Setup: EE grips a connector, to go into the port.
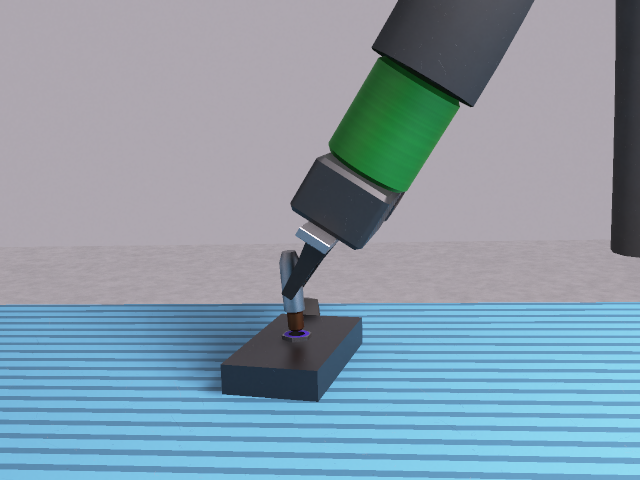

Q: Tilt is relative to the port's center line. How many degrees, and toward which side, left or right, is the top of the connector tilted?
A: 3.5 degrees, left
